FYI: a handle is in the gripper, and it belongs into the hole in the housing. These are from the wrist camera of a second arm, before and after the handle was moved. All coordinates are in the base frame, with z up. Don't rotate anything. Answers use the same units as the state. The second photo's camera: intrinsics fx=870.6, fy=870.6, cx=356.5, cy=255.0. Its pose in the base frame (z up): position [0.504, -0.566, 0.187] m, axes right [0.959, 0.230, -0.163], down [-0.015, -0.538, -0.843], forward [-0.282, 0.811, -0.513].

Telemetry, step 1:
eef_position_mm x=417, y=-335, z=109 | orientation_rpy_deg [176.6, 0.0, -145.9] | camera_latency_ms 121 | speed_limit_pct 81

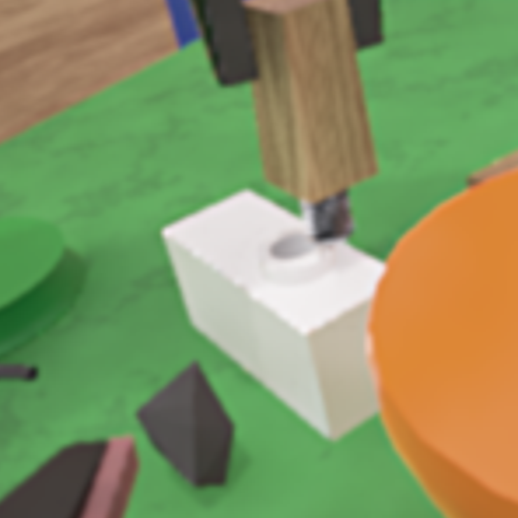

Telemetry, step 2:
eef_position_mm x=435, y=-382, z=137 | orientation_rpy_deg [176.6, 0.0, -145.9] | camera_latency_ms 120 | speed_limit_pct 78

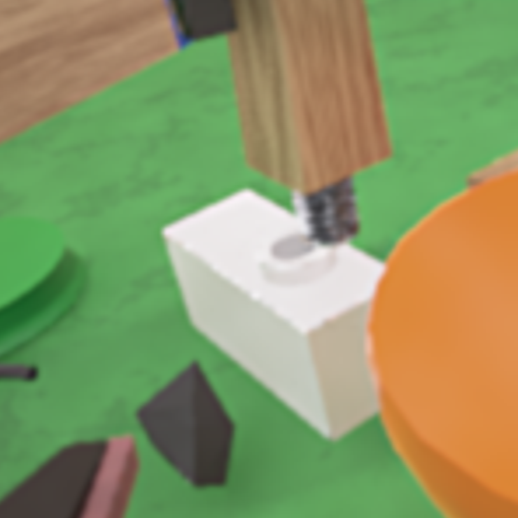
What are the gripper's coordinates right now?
x=435, y=-382, z=137

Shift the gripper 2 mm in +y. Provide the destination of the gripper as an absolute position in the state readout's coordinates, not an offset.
x=435, y=-380, z=137

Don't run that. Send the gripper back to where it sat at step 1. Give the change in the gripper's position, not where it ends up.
x=-18, y=47, z=-28
